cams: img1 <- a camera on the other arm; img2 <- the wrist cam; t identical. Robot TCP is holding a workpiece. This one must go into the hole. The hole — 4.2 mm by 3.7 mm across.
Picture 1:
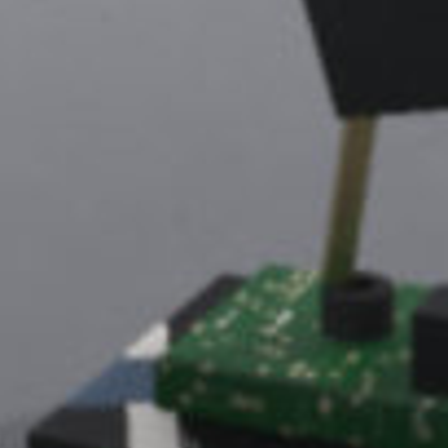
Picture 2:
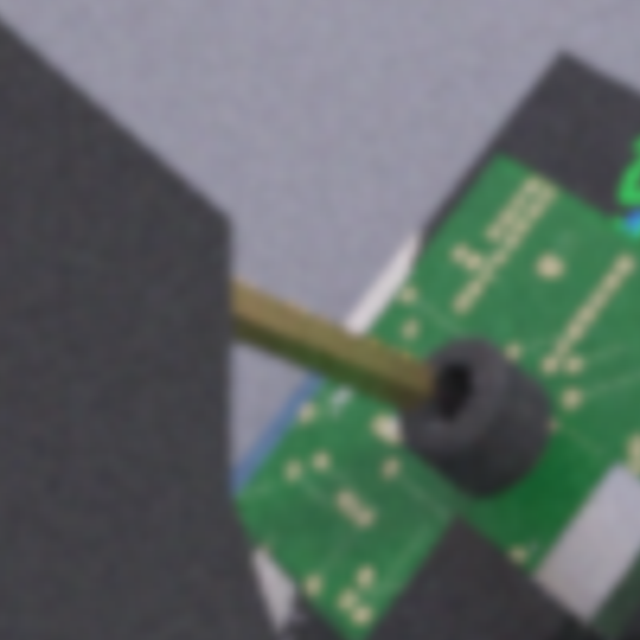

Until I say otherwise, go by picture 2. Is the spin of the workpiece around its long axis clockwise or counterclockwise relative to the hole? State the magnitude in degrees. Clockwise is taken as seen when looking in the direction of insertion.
Hard to tell from this view: probably between 34.0° clockwise and 1.0° clockwise. I'd look again from closer, or from another side.
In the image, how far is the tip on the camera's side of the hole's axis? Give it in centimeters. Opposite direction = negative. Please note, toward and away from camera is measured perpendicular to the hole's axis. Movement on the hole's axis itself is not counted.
-0.20
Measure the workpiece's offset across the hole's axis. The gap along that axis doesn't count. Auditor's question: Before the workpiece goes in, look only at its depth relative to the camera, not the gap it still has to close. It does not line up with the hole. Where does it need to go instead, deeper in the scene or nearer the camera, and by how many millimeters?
Nearer the camera, 2.0 mm
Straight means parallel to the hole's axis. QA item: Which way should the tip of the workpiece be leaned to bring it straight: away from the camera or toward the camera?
The tip should be leaned 11.7° toward the camera.
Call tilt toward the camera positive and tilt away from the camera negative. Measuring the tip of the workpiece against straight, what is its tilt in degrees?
-11.7°
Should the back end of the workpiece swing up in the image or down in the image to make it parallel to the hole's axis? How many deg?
10.3° up
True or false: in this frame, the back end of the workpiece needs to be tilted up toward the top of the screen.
True
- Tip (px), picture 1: (336, 278)
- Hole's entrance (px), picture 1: (357, 283)
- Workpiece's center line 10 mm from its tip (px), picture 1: (348, 198)
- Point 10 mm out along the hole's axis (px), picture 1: (358, 191)
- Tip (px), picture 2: (412, 385)
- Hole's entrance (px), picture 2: (446, 392)
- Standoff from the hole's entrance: 0.05 cm
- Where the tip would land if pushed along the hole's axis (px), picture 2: (418, 390)
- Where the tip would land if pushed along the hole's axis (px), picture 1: (336, 283)
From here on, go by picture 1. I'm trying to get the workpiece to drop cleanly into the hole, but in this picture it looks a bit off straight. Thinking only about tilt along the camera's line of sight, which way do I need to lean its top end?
Away from the camera
